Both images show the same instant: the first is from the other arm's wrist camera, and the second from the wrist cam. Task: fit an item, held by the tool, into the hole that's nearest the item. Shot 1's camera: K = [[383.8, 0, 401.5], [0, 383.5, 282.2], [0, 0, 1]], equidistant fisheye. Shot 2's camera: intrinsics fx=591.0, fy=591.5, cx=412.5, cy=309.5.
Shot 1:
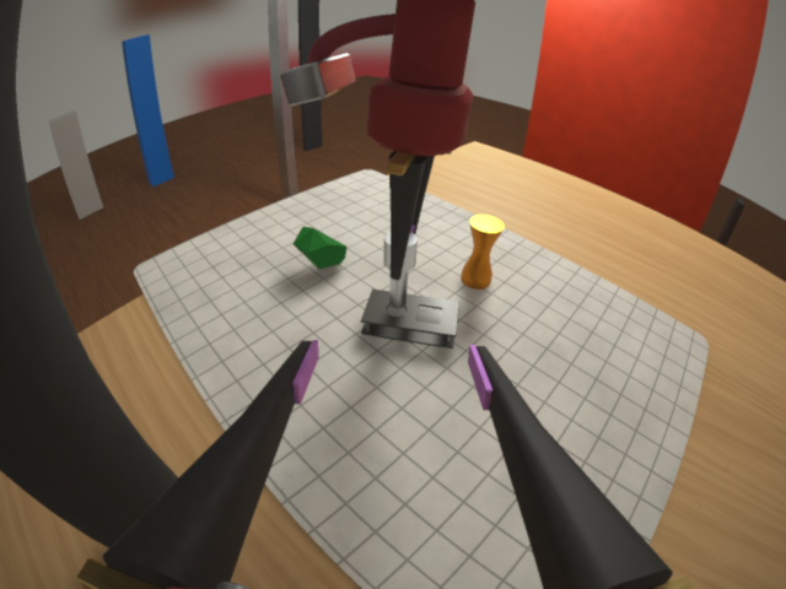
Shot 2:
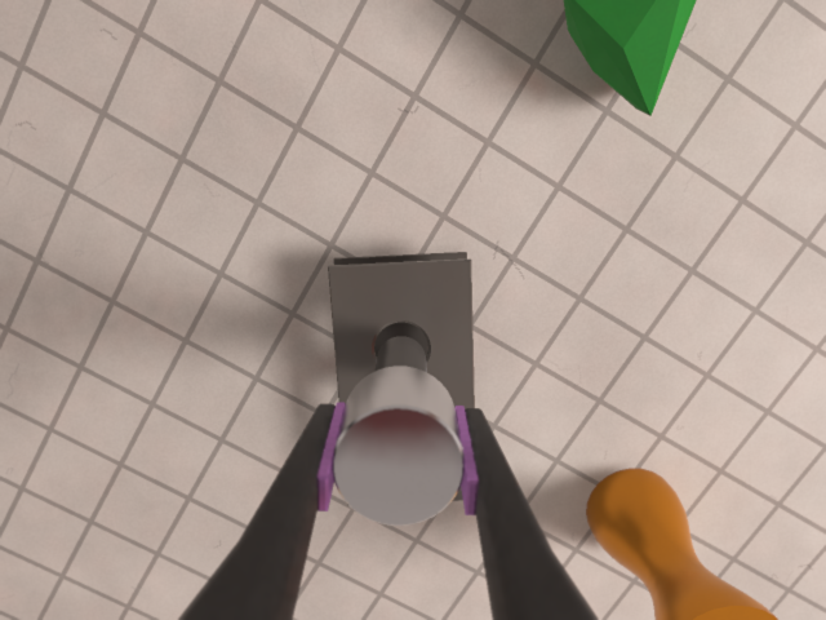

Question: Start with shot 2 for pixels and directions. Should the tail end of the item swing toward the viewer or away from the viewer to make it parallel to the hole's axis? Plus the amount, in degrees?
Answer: 0°
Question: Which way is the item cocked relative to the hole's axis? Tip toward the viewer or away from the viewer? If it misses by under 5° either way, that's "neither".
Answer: neither
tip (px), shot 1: (397, 302)
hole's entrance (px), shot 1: (396, 309)
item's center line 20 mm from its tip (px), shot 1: (398, 284)
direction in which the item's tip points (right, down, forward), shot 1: [-0.04, 0.78, 0.63]
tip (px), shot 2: (401, 359)
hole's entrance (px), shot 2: (401, 349)
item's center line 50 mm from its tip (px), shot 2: (399, 432)
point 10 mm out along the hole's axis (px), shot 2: (400, 359)
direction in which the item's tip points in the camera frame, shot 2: [-0.01, -0.24, 0.97]
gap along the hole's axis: 8 mm
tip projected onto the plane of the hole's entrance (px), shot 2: (401, 352)
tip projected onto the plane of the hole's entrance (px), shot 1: (397, 309)
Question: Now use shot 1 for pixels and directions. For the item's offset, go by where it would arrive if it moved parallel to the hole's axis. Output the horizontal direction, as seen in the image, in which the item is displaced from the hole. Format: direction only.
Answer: right
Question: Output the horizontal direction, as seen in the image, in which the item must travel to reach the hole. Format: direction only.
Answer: left
